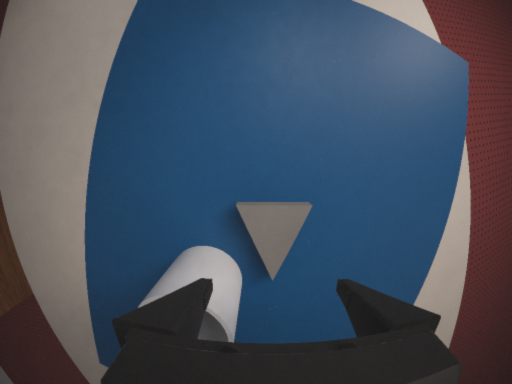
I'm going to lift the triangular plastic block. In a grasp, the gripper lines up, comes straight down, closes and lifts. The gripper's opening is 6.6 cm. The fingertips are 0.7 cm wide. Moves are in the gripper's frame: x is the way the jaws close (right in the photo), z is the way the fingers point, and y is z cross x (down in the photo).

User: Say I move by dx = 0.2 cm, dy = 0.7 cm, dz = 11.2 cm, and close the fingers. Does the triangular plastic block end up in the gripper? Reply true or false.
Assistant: true
